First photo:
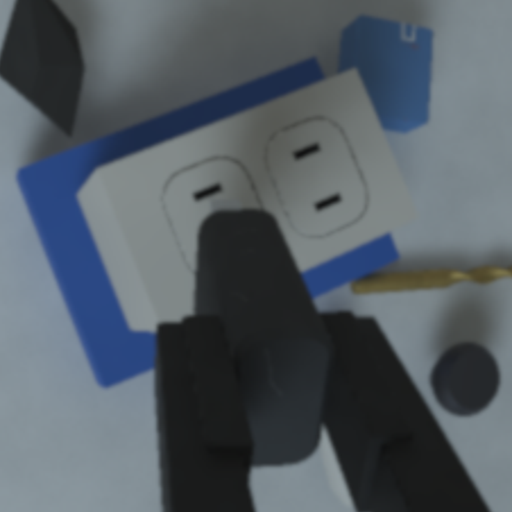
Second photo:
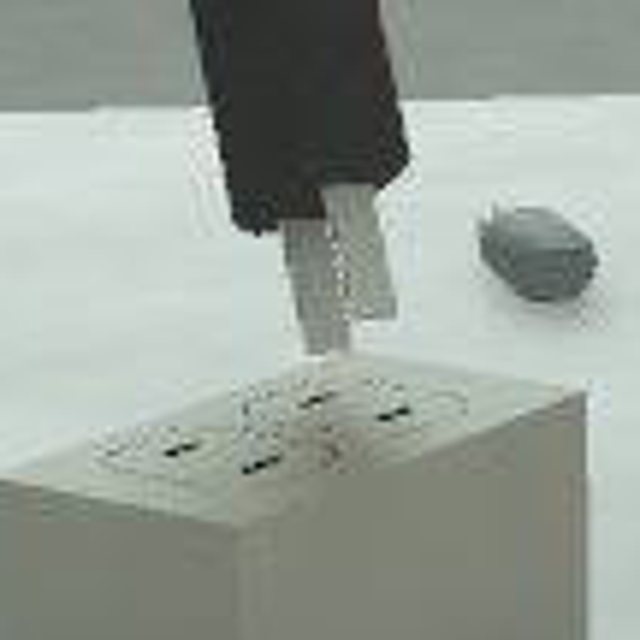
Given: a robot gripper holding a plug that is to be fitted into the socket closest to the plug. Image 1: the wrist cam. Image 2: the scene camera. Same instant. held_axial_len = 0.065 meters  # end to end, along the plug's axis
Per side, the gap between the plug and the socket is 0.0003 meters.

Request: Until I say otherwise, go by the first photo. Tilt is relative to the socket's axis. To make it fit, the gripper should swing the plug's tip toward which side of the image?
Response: Left
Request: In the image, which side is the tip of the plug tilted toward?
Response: Right
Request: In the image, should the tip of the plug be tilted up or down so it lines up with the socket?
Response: down
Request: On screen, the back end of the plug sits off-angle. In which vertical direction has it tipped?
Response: Down
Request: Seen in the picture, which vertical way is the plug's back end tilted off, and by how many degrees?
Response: Down, 30.7°
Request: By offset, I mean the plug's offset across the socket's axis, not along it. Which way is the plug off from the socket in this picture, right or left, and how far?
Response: Left, 1.3 mm
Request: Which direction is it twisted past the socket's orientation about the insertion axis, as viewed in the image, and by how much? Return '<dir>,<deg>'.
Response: clockwise,20.2
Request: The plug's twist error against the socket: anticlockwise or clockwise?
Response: The twist error is clockwise.
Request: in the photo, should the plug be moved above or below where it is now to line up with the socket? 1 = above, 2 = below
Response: 1
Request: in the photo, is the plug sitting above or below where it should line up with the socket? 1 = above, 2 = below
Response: 2
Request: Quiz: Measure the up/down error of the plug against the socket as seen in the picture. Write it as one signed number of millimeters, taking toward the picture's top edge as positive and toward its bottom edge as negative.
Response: -3.2 mm
